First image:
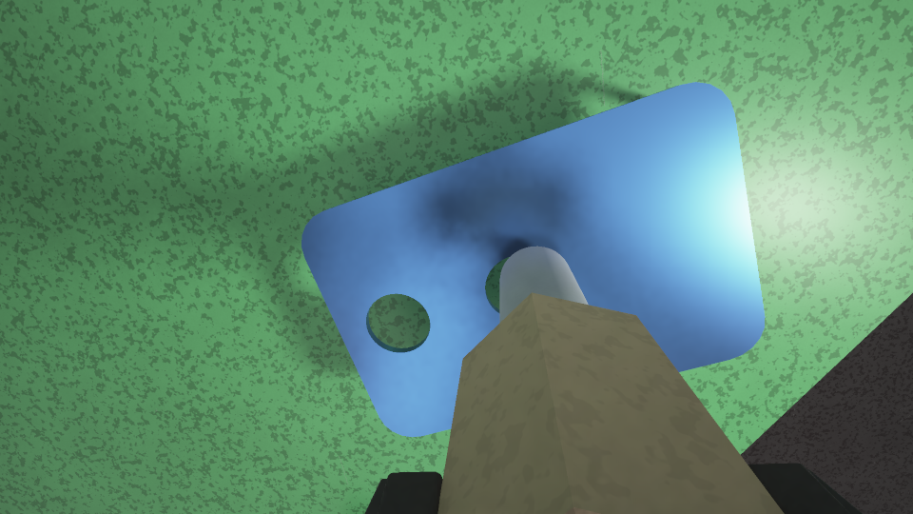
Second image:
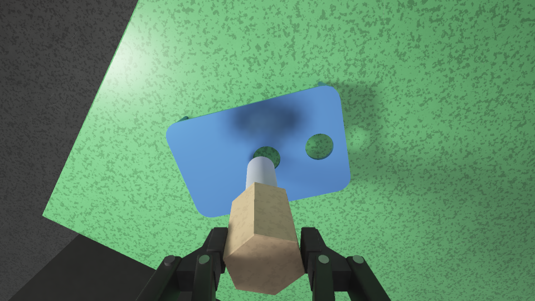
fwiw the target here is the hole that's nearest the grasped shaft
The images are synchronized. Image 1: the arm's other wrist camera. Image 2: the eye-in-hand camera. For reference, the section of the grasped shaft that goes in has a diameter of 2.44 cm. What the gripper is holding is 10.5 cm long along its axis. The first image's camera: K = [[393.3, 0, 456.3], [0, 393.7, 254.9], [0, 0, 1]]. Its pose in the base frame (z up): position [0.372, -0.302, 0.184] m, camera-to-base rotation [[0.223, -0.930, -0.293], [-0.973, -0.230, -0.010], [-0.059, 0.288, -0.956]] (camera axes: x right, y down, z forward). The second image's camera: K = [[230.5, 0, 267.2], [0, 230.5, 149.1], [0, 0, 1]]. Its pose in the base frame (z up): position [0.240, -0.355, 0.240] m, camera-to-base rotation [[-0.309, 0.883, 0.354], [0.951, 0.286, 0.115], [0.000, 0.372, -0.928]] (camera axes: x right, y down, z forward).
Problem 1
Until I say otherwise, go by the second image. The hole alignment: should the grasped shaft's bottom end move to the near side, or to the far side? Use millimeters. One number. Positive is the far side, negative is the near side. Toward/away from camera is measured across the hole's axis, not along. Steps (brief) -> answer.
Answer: The second image: tip at [260, 168], hole at [266, 159]
The first image: tip at [535, 280], hole at [519, 288]
Let g be the gap along the axis, d the offset away from the second image's camera, and s the offset to the right in the second image
s ≈ -4.8 mm
In the second image it looks 8.8 mm out along the axis: 0.41 g + 0.91 d + 0.03 s = 8.8
In the first image it looks -1.4 mm out along the axis: 0.38 g - 0.9 d - 0.21 s = -1.4
Solving: g = 8.2 mm, d = 6.1 mm
Final answer: -6.1
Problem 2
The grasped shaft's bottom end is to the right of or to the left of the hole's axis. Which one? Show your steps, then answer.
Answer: Tip at [260, 168], hole at [266, 159]
Gap along the axis ≈ 8.2 mm
Pushed straight in, it lands at [261, 164]
Its miss has a component of 5.2 px left
Scale that way ≈ 1.08 px/mm
Offset = 5.2 / 1.08 = 4.8 mm
Final answer: left
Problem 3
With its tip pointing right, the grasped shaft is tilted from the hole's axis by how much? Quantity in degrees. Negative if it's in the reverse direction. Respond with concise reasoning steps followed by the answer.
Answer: Tip at [260, 168]
50 mm back along its center line: [262, 200]
If it were straight, that would be at [258, 201]
The difference has a component of 3.4 px right
At about 1.44 px/mm, that's 3.4 / 1.44 = 2.4 mm
Its back end leans asin(2.4 / 50) = 3° that way, so its tip points left
Final answer: -3
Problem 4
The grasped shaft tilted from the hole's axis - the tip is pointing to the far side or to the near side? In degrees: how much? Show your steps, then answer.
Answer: If it were straight, the grasped shaft would be seen about 27° from end-on
It's seen about 26° from end-on
Its back end leans 27 - 26 = 1° to the near side, so its tip points to the far side
Final answer: far side, 1°
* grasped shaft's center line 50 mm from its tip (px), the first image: [554, 358]
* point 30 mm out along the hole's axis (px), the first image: [528, 324]
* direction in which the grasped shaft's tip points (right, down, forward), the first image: [0.10, -0.30, 0.95]
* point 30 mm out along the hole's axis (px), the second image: [266, 174]
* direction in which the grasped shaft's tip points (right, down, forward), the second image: [-0.05, -0.37, 0.93]
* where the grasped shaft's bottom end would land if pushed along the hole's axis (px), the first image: [532, 272]
